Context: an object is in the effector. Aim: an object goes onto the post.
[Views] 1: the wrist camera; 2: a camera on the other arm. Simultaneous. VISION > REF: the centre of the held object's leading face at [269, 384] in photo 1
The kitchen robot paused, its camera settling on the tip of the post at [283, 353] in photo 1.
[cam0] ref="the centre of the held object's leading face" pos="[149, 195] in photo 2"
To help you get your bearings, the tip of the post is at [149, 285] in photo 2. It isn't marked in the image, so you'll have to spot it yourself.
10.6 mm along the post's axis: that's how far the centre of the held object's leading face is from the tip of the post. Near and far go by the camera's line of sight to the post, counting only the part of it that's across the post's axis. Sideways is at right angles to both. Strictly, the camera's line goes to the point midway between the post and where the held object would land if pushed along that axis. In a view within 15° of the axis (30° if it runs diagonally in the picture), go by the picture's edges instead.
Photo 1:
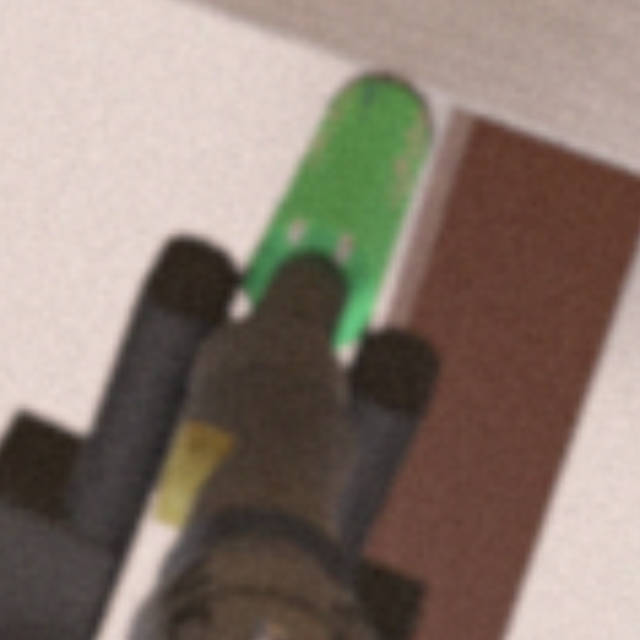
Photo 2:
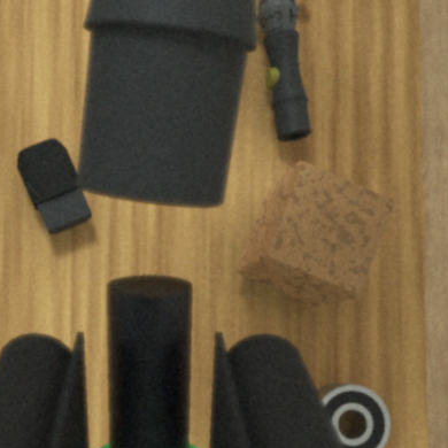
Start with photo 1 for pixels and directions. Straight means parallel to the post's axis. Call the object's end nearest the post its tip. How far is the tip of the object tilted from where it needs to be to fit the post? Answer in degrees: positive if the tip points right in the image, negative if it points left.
-7°
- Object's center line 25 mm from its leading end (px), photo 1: [263, 479]
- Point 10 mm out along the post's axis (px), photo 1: [270, 382]
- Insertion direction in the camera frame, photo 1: [0.08, -0.51, 0.86]
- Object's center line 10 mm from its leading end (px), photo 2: [161, 104]
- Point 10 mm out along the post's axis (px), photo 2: [149, 200]
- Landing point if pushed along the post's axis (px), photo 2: [149, 285]
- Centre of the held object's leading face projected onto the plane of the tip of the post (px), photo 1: [283, 353]
